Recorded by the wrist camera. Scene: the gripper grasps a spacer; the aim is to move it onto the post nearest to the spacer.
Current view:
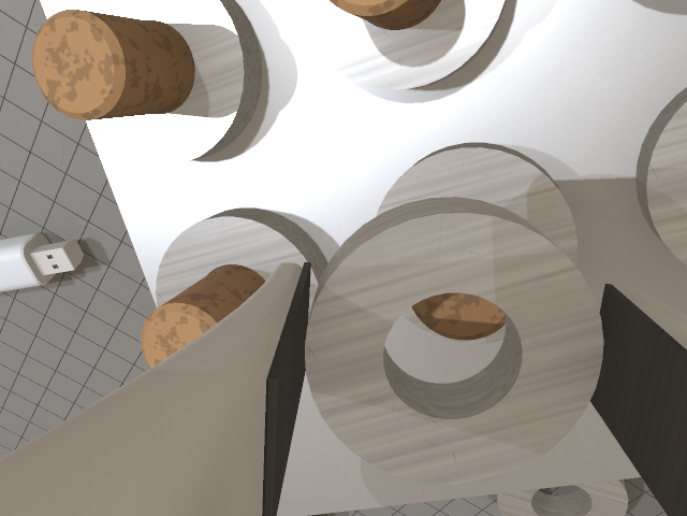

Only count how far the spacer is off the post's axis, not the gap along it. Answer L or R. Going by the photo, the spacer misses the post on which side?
L
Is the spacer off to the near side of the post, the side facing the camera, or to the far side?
far
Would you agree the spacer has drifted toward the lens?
No
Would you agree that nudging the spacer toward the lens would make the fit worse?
No
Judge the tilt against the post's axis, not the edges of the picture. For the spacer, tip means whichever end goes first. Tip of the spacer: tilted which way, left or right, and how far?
12° to the left
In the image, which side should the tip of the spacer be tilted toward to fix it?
Right
